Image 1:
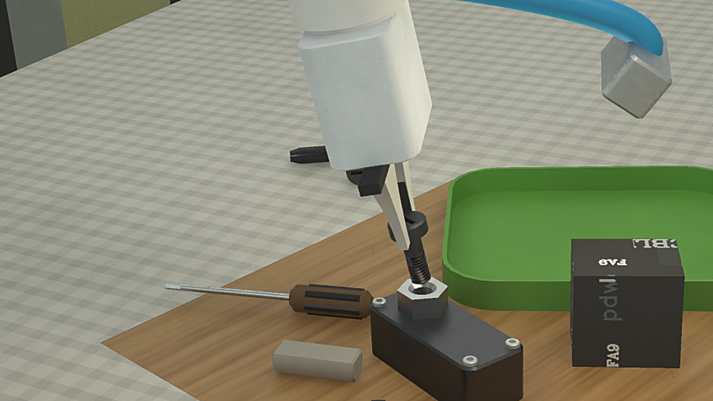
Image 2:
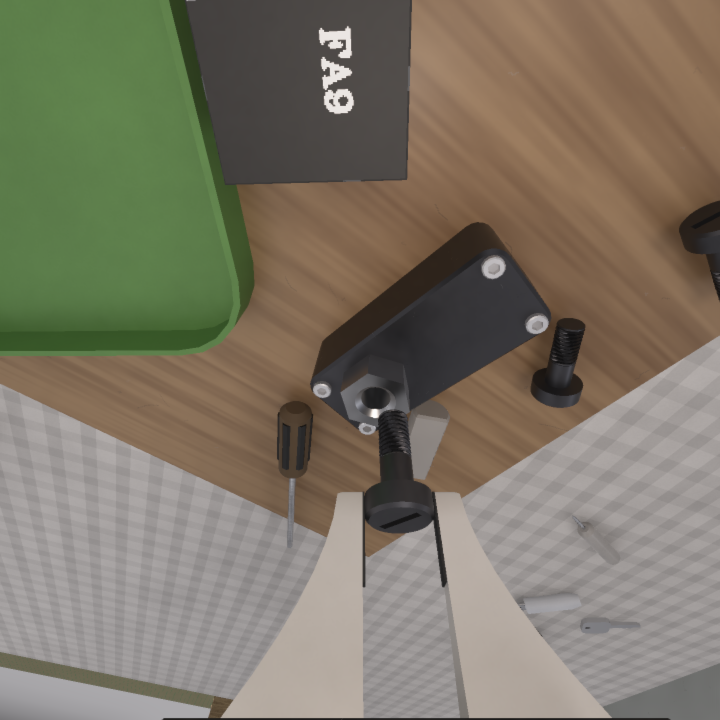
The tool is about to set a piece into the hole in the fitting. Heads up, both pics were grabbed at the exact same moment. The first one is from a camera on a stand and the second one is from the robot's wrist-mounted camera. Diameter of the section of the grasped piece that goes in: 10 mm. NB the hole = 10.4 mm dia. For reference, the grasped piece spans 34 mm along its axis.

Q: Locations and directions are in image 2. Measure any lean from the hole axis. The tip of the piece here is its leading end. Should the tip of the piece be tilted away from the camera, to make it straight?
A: Yes
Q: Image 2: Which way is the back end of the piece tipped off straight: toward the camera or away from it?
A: The back end is tipped away from the camera.
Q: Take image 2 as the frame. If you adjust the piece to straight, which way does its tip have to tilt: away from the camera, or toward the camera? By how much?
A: Away from the camera, 10 degrees
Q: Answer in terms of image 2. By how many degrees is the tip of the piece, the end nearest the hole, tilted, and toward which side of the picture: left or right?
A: 4° to the left
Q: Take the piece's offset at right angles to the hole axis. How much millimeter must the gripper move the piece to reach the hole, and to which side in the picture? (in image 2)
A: 6.0 mm to the left
